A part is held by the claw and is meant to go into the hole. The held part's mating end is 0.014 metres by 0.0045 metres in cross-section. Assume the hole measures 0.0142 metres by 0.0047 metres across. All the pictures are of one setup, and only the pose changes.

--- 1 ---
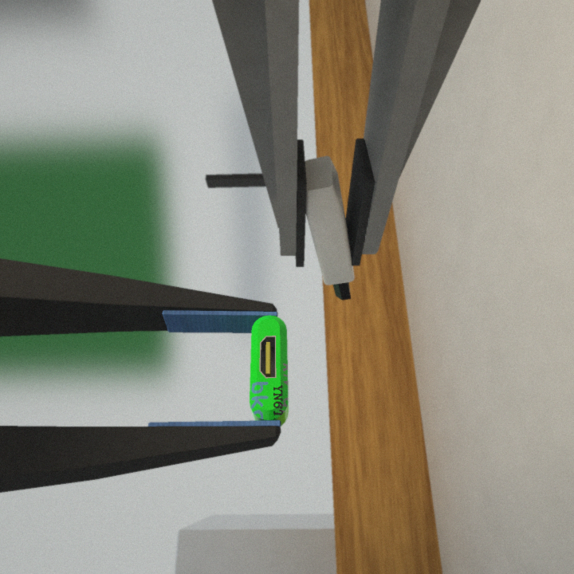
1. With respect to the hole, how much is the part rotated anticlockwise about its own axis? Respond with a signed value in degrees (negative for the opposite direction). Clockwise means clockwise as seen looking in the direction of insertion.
0.0
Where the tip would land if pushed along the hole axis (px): (335, 313)

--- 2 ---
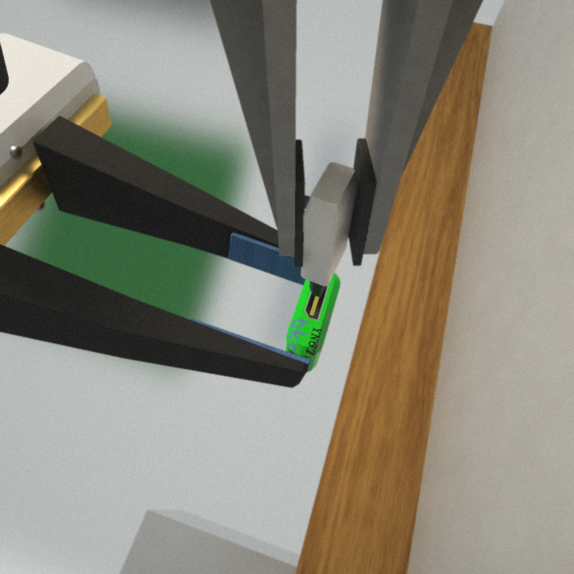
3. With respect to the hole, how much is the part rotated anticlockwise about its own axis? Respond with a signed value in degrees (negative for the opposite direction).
-7.7
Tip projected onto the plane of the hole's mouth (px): (316, 300)

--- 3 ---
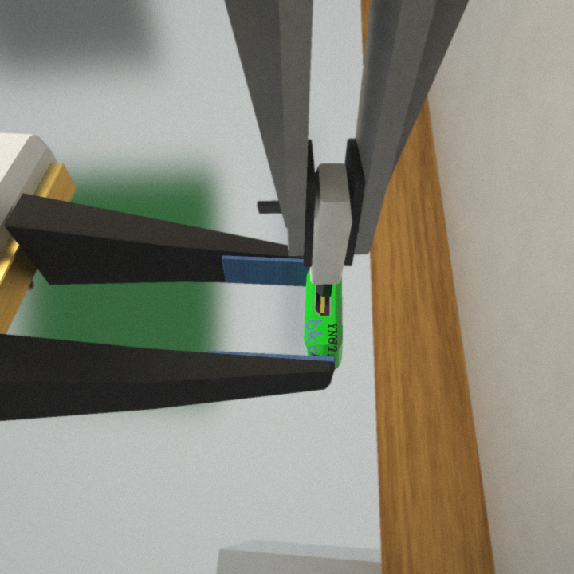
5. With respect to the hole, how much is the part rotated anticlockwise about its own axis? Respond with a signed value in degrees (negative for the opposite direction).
4.5
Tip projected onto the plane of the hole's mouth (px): (322, 297)

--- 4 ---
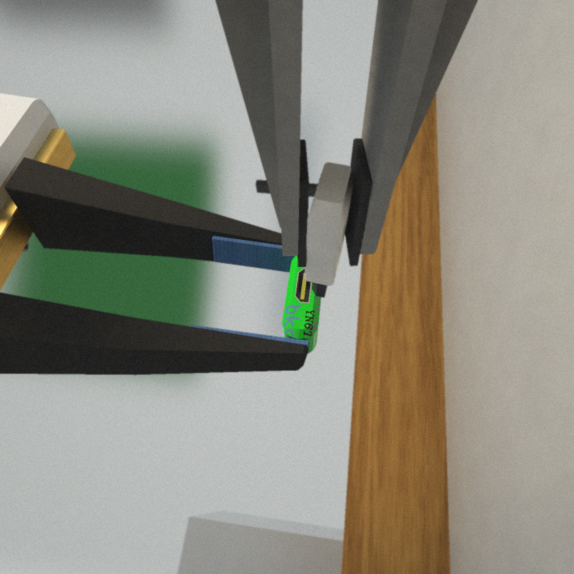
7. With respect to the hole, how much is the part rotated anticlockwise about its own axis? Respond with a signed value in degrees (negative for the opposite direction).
-7.4
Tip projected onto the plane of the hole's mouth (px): (319, 303)

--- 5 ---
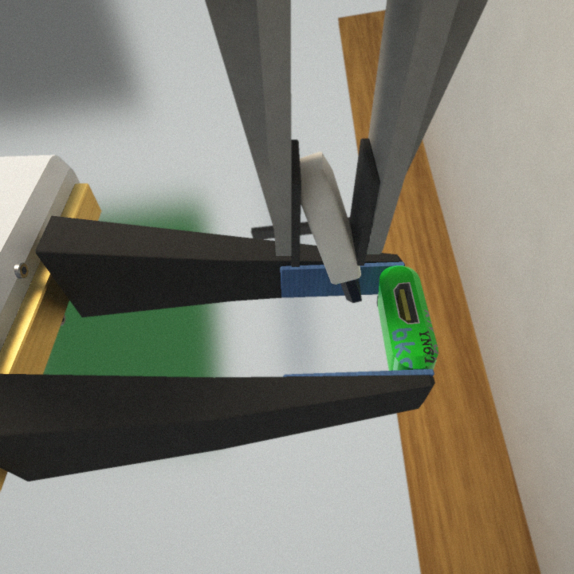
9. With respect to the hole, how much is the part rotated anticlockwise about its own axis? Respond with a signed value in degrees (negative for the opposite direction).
0.0
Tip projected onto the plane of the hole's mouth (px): (352, 291)
